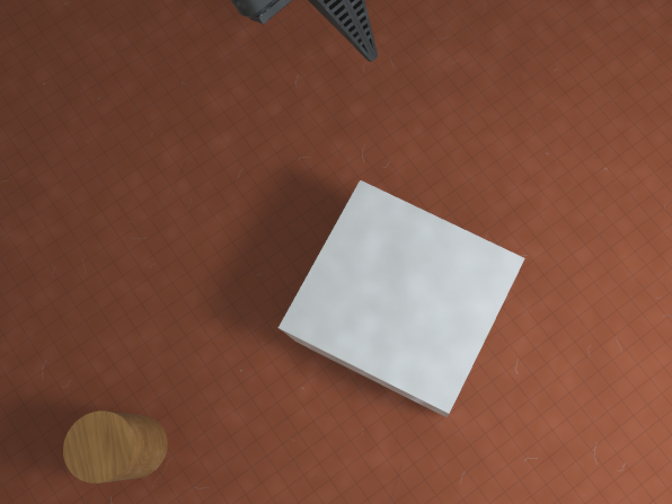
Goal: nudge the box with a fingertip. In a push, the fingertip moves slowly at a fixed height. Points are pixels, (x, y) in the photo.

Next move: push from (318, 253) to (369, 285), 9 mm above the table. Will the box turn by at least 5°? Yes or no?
No
